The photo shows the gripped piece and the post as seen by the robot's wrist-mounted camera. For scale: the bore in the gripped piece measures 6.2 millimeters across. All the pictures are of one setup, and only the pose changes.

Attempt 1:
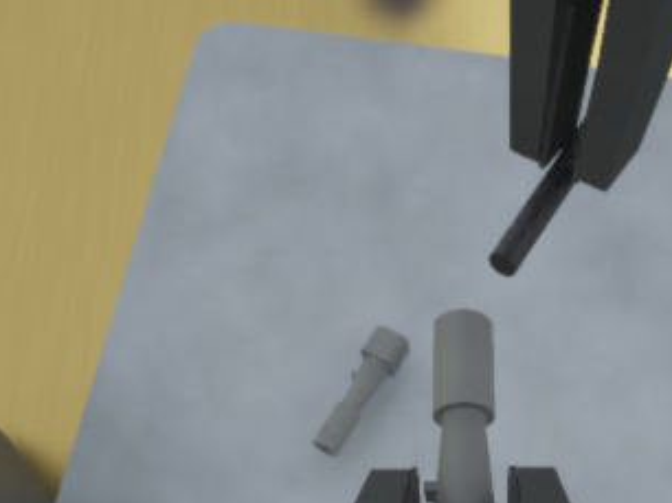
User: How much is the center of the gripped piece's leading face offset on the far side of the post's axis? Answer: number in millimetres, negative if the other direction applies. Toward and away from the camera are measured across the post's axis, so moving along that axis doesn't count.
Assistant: 2.8
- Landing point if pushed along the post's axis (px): [498, 273]

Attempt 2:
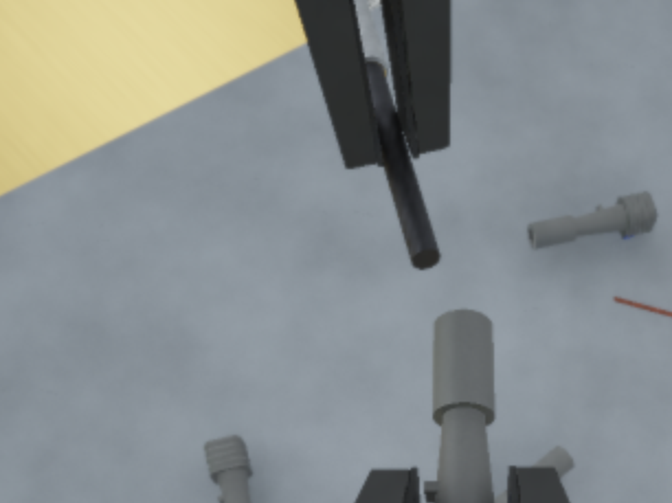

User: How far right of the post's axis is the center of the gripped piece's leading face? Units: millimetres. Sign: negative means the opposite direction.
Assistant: 3.0

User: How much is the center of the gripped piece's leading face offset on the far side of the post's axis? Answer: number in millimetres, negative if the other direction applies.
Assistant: 0.6
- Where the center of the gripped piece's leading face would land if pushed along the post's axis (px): [441, 256]

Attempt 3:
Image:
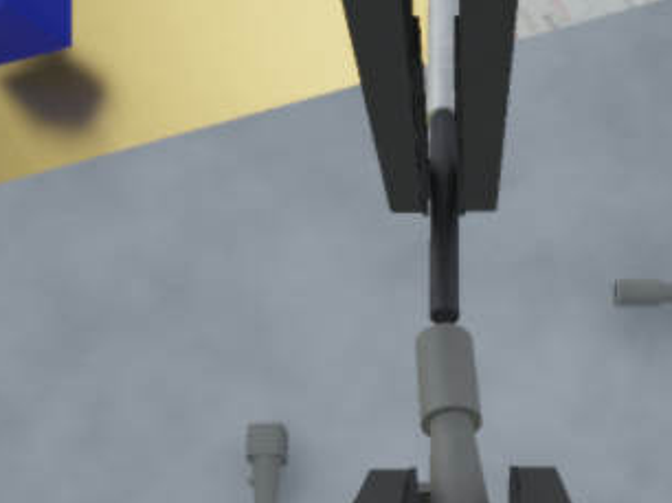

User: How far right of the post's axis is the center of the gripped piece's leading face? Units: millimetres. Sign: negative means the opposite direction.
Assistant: -0.1

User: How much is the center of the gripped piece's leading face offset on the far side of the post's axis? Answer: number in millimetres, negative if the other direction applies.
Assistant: 1.4
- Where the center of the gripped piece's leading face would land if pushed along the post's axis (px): [444, 321]

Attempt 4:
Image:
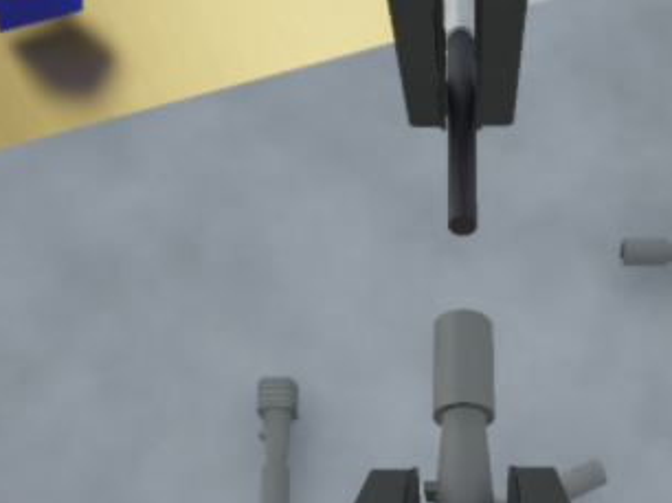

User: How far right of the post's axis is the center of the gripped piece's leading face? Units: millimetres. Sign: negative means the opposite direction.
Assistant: 0.0

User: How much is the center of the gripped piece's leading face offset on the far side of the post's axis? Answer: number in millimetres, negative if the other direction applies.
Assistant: 0.0
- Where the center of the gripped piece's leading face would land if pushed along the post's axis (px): [462, 226]

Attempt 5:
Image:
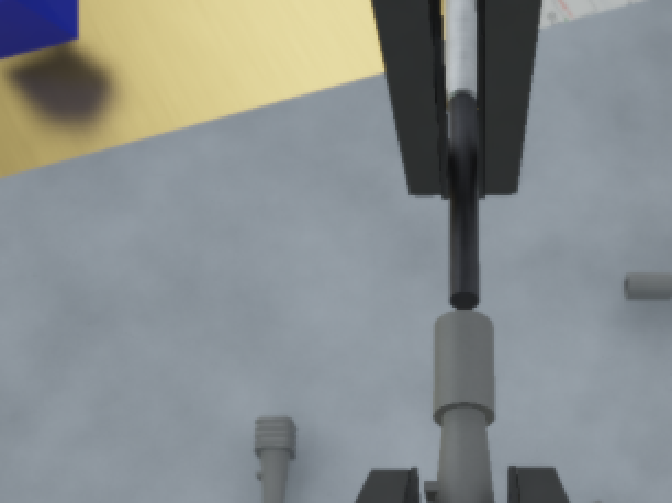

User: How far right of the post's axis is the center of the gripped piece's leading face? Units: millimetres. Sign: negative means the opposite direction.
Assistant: -0.1

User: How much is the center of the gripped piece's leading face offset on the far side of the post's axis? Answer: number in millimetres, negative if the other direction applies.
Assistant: 0.0
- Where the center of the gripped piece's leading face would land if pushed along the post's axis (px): [463, 301]

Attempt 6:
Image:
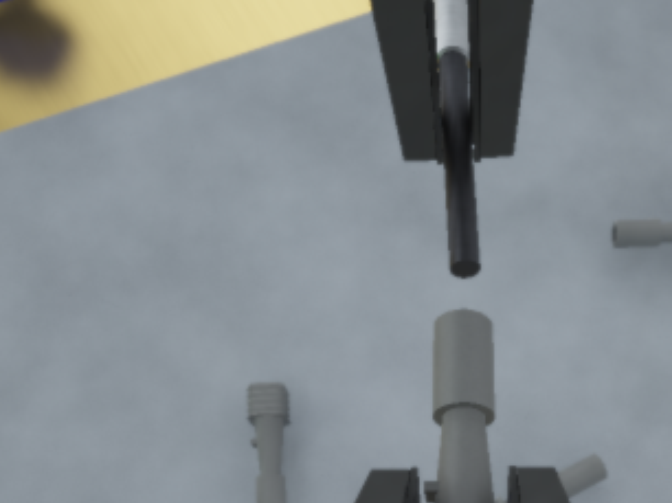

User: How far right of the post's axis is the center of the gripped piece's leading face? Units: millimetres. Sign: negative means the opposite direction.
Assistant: -1.0

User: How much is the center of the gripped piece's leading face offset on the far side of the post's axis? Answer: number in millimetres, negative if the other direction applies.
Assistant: 2.0
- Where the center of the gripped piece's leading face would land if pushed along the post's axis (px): [460, 276]

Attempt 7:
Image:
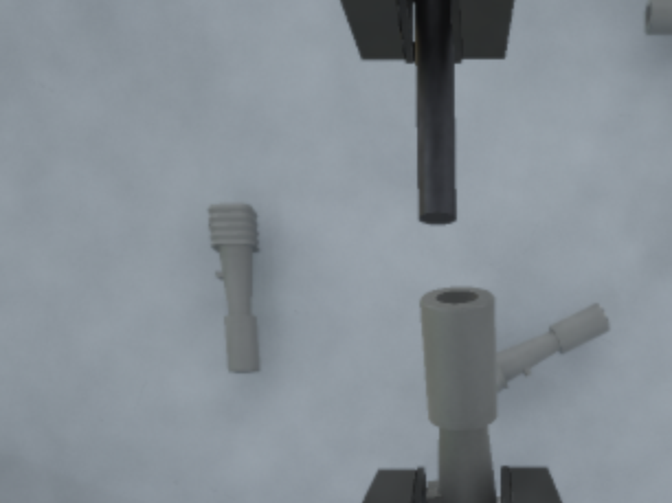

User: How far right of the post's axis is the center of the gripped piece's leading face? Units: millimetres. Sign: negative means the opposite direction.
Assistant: 2.7

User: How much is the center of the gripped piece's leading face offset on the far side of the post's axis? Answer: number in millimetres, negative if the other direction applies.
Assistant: -4.8
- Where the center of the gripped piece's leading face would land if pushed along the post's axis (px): [455, 207]

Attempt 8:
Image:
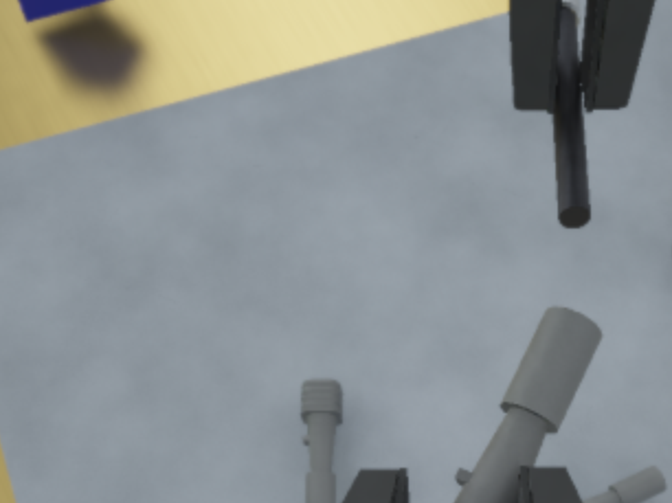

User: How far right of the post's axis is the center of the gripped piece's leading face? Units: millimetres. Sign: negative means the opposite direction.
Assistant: -1.2

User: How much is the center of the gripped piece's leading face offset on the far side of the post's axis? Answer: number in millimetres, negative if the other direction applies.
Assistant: 4.4
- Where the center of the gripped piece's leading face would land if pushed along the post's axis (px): [568, 235]
